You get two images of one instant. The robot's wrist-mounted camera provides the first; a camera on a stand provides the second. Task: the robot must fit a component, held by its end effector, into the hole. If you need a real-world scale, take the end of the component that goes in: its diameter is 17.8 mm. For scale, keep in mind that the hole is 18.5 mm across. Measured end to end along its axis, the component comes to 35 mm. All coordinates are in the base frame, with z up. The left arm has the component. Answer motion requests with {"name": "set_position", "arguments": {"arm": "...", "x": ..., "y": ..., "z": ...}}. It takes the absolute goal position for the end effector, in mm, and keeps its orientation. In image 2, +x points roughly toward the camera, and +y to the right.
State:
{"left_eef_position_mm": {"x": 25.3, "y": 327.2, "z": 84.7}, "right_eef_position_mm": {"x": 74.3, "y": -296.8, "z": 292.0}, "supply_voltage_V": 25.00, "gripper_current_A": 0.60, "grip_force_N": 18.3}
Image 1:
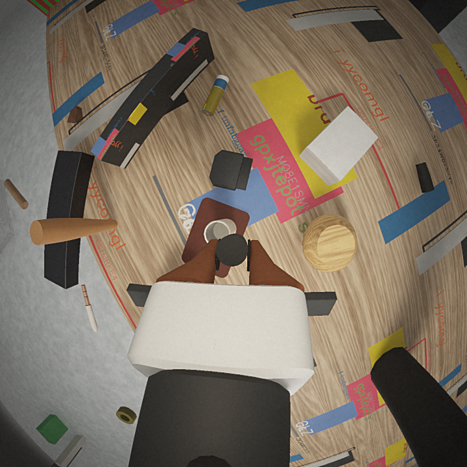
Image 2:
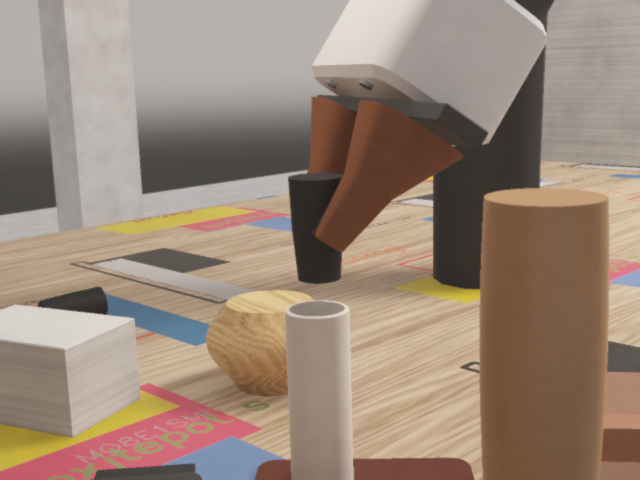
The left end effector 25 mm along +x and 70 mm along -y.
{"name": "set_position", "arguments": {"arm": "left", "x": 50.3, "y": 257.2, "z": 84.7}}
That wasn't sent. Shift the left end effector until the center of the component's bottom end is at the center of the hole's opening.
{"name": "set_position", "arguments": {"arm": "left", "x": 41.9, "y": 326.8, "z": 78.6}}
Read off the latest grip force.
18.3 N
